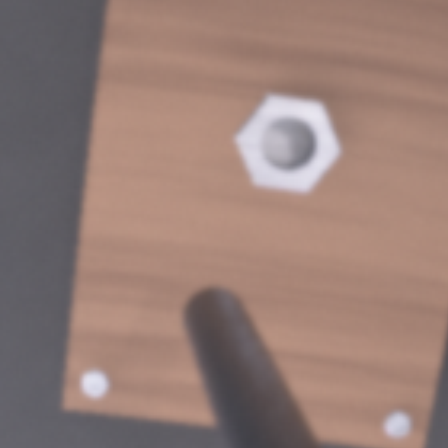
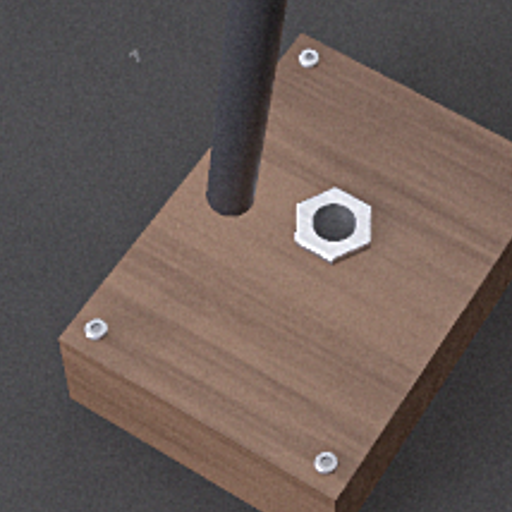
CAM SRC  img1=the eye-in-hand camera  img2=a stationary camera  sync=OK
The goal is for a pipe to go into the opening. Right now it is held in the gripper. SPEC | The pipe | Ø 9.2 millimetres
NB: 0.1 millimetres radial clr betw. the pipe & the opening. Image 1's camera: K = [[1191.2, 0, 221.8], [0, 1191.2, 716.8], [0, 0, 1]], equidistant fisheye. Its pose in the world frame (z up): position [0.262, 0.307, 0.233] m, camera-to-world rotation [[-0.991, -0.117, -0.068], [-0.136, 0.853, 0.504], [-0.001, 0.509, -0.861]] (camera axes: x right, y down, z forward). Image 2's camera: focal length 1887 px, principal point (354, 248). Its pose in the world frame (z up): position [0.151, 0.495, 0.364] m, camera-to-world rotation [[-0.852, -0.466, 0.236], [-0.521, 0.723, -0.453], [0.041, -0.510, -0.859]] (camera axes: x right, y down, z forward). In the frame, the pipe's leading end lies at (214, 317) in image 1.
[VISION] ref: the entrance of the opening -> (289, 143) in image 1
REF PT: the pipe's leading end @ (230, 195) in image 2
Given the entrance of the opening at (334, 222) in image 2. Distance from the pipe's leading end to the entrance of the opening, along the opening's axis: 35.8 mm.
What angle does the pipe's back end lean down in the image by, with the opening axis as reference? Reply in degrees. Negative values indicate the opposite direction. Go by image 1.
3
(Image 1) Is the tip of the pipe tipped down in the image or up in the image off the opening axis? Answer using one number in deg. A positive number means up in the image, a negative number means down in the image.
3
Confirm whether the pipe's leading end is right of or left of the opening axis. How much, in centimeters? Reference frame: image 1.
left, 1.21 cm
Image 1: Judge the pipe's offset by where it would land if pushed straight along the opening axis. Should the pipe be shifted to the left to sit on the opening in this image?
No
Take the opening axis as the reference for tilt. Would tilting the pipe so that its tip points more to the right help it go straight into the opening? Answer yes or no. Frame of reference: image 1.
yes
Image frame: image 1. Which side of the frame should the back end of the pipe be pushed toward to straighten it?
Left
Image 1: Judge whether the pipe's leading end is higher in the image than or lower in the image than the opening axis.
lower
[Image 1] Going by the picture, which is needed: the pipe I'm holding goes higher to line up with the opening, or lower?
higher
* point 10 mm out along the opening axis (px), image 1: (292, 147)
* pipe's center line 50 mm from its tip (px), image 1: (264, 434)
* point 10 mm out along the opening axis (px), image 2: (335, 196)
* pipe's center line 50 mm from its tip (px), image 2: (250, 55)
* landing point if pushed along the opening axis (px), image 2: (233, 289)
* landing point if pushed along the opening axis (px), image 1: (215, 276)
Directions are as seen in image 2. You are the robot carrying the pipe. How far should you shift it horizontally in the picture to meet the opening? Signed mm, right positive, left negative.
+20.5 mm
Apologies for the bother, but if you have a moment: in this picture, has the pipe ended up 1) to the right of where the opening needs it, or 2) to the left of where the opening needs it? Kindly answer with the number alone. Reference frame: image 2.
2
